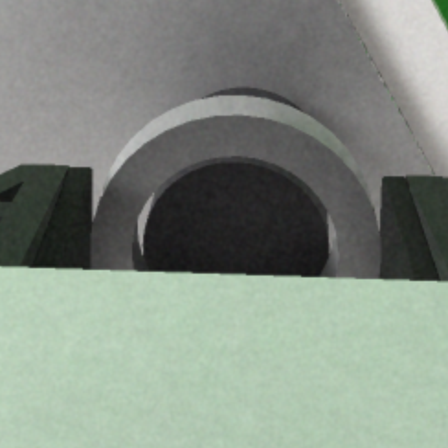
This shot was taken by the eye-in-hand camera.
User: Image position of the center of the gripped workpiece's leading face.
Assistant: [235, 227]

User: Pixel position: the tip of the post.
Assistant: [235, 249]

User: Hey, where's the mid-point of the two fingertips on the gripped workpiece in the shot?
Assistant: [234, 245]

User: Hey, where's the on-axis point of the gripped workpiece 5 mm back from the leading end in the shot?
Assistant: [234, 247]

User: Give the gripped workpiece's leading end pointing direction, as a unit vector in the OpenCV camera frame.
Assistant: [0.06, -0.18, 0.98]

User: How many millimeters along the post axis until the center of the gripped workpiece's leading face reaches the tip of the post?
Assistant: 2.1 mm

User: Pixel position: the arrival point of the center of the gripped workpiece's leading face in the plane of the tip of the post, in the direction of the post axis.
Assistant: [236, 219]

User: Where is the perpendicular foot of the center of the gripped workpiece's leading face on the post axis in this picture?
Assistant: [234, 258]

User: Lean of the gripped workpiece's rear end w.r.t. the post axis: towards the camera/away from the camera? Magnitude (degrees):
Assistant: 2 degrees towards

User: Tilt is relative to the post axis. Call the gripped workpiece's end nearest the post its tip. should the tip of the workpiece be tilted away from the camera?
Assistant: no

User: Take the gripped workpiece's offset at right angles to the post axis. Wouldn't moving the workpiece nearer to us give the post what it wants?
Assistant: No

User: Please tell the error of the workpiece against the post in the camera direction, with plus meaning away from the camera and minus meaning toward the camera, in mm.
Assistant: -3.5 mm

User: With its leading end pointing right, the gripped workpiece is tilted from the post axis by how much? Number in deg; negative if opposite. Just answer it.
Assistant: -2

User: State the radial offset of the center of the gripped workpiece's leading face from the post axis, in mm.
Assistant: 3.5
